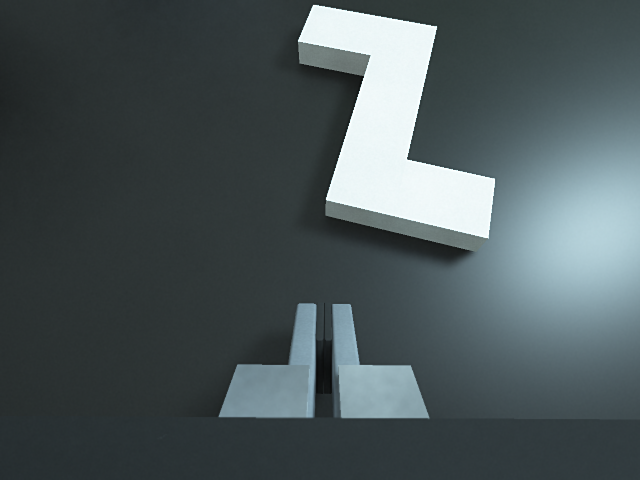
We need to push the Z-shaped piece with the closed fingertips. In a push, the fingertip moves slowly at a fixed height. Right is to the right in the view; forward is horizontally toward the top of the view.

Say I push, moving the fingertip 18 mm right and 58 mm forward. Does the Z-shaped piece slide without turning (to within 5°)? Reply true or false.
true

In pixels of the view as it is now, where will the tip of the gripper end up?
(367, 179)

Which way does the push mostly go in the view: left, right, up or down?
up

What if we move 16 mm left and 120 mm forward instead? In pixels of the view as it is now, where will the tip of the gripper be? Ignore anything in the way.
(289, 66)

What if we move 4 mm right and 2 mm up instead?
(336, 325)

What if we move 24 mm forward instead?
(323, 259)

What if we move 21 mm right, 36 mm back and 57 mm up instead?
(442, 460)

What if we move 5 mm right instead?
(338, 326)
